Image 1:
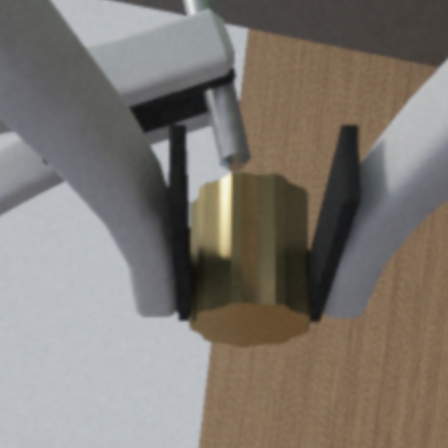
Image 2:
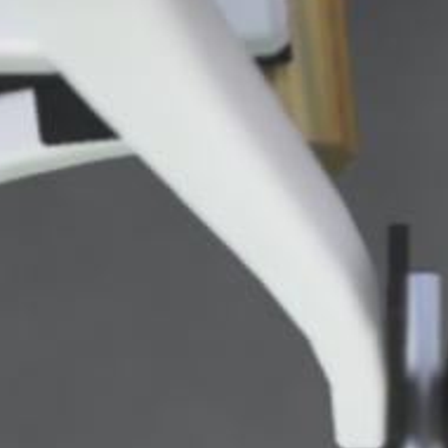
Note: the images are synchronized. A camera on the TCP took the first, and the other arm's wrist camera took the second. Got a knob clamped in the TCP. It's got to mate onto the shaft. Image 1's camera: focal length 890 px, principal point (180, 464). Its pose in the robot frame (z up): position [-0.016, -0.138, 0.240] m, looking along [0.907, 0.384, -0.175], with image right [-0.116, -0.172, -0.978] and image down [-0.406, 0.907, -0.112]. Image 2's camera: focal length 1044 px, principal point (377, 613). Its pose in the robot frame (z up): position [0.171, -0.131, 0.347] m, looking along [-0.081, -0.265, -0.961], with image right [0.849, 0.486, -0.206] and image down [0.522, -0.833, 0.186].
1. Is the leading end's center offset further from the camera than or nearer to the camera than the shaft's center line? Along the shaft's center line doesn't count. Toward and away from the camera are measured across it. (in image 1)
Nearer
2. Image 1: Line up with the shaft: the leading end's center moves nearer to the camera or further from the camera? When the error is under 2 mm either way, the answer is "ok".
Further
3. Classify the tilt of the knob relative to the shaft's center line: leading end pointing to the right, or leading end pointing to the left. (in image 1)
Right
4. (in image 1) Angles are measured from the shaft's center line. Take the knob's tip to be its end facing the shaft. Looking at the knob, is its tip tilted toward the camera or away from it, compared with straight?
away
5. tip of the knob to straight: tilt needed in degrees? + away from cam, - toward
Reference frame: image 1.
-7°
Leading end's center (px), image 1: (249, 201)
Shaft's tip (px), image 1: (236, 166)
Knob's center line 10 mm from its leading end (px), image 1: (250, 263)
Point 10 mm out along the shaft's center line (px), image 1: (248, 221)
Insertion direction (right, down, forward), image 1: [-0.20, -0.97, 0.12]
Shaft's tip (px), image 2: (422, 273)
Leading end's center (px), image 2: (288, 166)
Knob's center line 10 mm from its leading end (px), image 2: (279, 84)
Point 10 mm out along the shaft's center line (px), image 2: (422, 198)
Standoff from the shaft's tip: 13.5 mm
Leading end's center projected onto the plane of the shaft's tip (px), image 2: (287, 268)
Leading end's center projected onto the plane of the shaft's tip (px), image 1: (231, 118)
